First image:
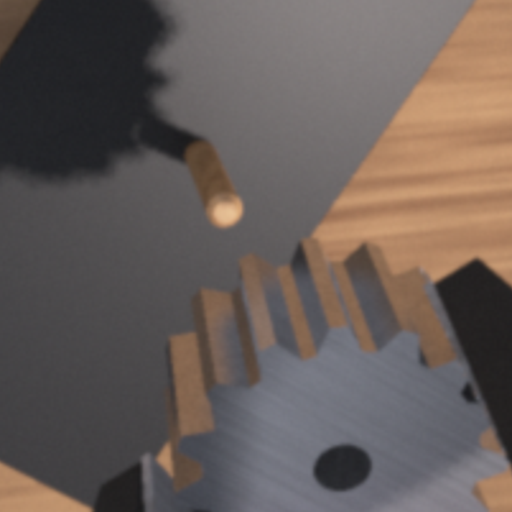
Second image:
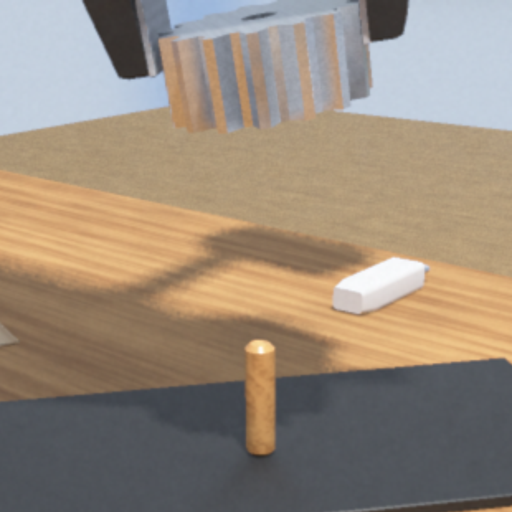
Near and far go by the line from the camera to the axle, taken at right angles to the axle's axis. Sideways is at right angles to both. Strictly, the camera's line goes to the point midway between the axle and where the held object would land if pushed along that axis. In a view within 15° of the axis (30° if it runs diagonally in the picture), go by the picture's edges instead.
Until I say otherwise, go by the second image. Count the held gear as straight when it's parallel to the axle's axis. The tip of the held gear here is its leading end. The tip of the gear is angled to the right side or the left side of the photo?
It is angled to the right side.

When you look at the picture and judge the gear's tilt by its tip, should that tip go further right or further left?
The tip should go further left.

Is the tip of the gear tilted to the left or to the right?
The tip is tilted to the right.

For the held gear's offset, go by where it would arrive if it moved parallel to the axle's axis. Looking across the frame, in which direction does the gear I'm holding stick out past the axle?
To the right.

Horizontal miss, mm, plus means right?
2.6 mm

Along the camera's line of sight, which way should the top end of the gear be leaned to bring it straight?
Away from the camera
